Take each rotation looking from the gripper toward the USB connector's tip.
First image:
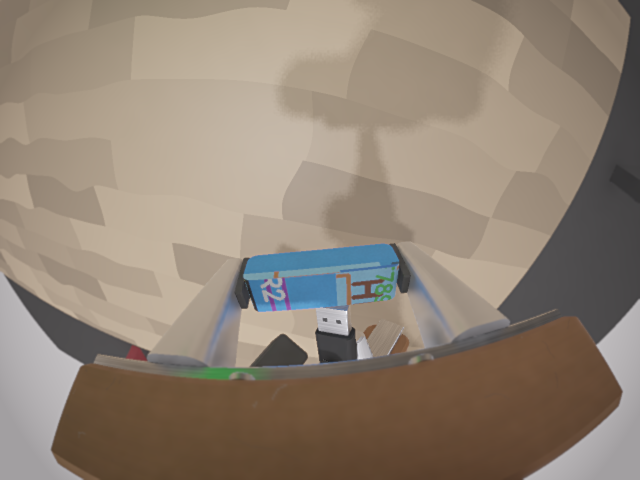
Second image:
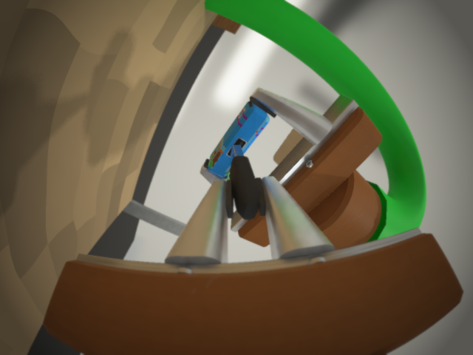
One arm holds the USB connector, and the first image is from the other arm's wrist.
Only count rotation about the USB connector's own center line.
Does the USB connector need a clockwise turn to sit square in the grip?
no

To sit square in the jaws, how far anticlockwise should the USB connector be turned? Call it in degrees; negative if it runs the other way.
15
